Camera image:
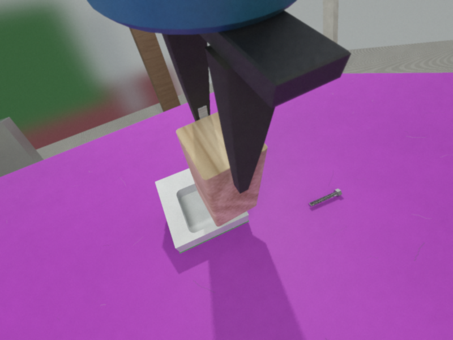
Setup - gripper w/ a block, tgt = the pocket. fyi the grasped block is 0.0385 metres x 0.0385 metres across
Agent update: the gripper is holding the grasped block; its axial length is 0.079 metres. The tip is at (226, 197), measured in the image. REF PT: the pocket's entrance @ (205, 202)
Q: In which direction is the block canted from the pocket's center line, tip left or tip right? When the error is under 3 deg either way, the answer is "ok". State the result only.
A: ok
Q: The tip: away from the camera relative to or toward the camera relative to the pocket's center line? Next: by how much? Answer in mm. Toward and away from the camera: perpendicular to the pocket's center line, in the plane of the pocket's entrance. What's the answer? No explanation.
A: toward, 5.0 mm
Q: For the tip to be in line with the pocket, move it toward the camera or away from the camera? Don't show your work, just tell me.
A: away
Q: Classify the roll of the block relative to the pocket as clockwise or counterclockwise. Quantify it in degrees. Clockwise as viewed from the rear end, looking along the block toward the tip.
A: counterclockwise, 5 deg
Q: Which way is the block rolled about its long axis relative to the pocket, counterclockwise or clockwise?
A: counterclockwise
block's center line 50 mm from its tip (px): (223, 166)
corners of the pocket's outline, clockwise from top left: (174, 191), (218, 173), (238, 213), (190, 234)
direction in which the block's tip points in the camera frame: [0.05, 0.52, 0.85]
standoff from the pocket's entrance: 9.5 mm
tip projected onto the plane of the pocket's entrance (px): (227, 201)
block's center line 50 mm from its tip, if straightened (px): (222, 166)
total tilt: 0 deg
